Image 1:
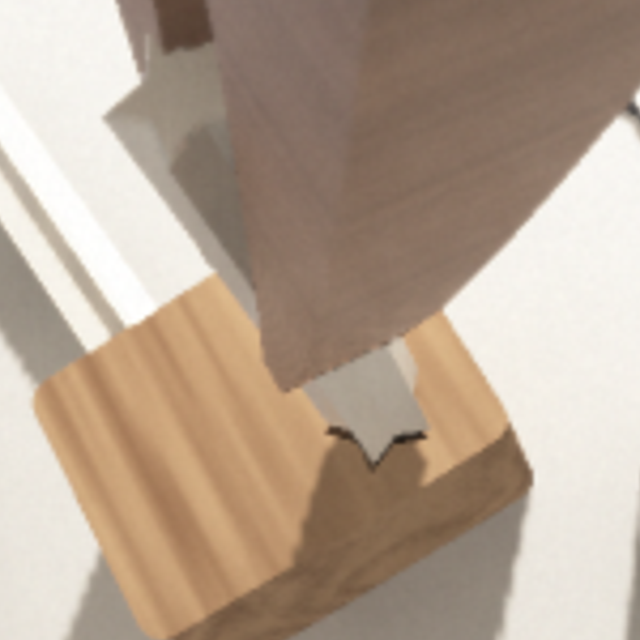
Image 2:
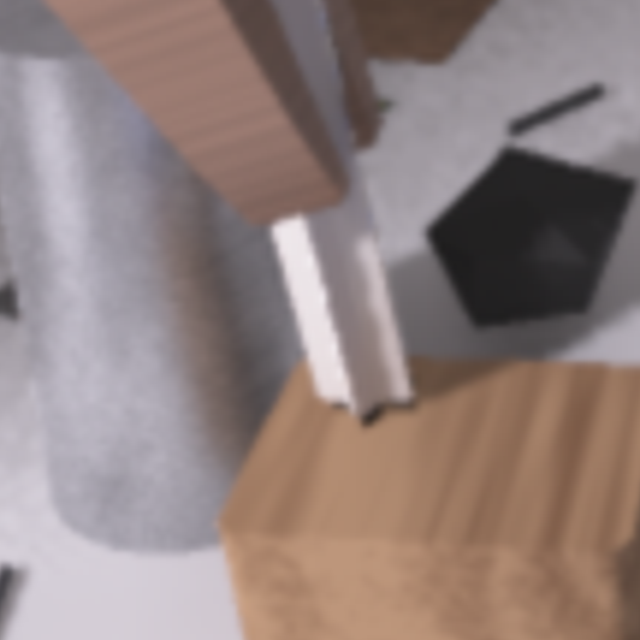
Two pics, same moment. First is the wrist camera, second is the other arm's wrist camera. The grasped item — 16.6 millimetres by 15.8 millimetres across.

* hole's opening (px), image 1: (377, 418)
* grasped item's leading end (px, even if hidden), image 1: (381, 411)
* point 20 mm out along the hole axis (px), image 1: (350, 387)
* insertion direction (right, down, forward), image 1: [0.29, 0.30, 0.91]
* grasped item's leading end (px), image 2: (370, 389)
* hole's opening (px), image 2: (378, 399)
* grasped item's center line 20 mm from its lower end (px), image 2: (347, 299)
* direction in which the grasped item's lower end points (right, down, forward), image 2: [0.10, 0.81, 0.58]
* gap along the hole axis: 2.0 mm
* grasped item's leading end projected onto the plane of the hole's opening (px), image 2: (371, 398)
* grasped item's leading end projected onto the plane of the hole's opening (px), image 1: (384, 414)
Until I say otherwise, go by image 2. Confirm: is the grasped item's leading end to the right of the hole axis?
no
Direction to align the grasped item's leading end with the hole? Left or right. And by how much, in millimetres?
right, 1.2 mm
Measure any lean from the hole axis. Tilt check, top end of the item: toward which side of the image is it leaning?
Left
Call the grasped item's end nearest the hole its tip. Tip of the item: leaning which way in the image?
Right
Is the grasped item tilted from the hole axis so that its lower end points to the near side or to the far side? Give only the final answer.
far side
